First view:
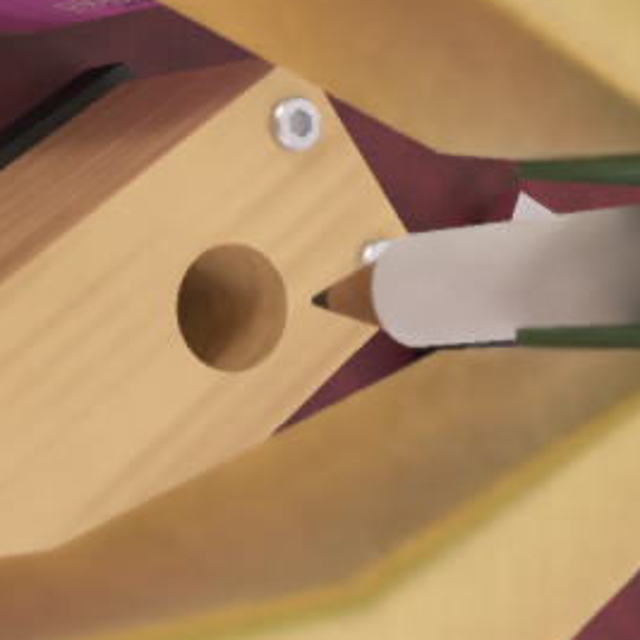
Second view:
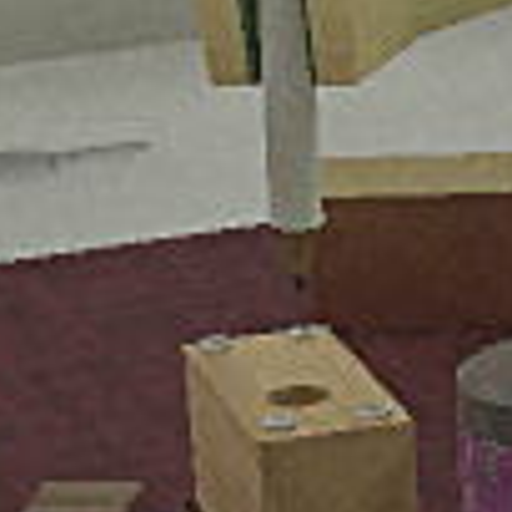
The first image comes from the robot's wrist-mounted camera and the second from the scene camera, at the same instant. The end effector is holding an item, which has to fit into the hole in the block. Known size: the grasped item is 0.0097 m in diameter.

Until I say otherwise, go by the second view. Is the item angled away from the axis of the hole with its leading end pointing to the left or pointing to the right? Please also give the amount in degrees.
1° left
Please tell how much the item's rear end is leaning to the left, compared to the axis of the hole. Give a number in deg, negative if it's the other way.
-1
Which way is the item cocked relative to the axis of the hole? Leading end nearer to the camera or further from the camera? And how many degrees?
3° further
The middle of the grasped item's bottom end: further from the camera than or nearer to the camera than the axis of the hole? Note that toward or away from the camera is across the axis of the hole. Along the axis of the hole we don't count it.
Further
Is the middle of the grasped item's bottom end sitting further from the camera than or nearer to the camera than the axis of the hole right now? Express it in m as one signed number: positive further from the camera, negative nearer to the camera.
0.004
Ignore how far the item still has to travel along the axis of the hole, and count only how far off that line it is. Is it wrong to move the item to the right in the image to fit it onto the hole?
Yes
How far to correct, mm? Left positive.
2 mm
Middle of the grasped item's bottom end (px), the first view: (315, 300)
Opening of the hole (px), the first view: (233, 307)
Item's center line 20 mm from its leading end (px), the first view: (472, 284)
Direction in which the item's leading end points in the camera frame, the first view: [-0.81, 0.10, 0.58]
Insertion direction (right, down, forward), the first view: [-0.79, 0.07, 0.62]
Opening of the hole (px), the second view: (296, 396)
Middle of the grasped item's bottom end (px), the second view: (299, 291)
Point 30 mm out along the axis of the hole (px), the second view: (285, 237)
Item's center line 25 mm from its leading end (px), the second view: (293, 158)
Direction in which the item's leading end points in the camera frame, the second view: [-0.01, 0.90, 0.43]
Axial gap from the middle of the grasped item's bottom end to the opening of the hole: 0.019 m
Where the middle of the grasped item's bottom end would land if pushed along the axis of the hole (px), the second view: (306, 389)
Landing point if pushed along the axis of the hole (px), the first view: (193, 306)
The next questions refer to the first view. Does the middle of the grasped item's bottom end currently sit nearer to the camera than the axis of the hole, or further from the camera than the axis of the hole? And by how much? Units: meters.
0.004 m nearer
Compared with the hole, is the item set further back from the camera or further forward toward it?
Further forward
